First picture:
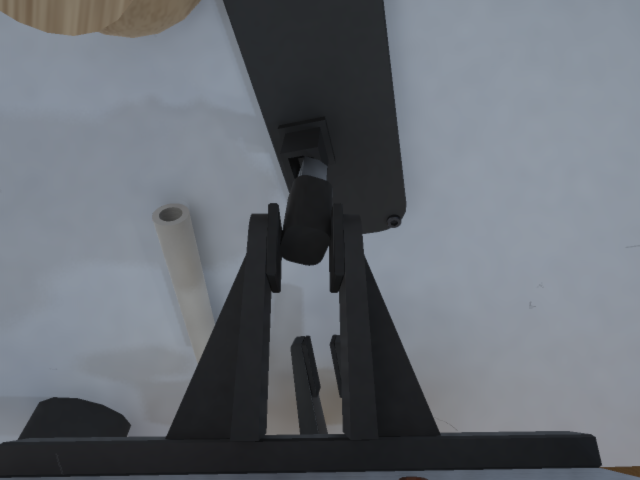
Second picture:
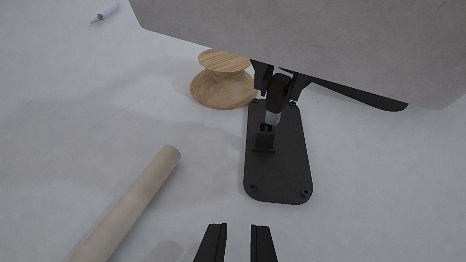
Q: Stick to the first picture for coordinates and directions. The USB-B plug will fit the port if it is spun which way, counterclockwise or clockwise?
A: counterclockwise
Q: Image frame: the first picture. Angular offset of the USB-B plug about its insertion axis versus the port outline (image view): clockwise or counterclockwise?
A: clockwise
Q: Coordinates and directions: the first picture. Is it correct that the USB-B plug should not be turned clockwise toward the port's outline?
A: Yes
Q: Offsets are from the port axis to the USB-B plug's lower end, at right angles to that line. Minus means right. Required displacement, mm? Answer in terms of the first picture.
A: 2.8 mm
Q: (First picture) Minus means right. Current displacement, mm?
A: -2.8 mm
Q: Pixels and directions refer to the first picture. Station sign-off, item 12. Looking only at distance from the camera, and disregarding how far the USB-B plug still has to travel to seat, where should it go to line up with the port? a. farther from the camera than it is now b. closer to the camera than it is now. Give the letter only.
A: a
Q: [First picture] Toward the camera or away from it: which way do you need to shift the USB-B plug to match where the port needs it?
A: Away
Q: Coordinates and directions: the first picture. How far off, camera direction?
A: 2.7 mm too close to the camera.
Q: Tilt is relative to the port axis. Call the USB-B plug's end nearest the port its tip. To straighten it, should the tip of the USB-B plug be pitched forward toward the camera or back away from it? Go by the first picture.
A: The tip should be pitched back away from the camera.
